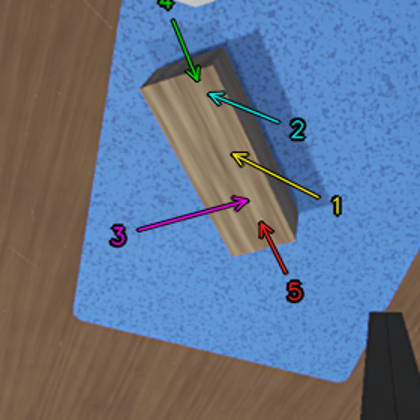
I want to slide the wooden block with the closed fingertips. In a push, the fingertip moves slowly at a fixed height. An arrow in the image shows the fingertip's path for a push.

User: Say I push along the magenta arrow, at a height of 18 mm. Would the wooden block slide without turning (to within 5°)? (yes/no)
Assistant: no
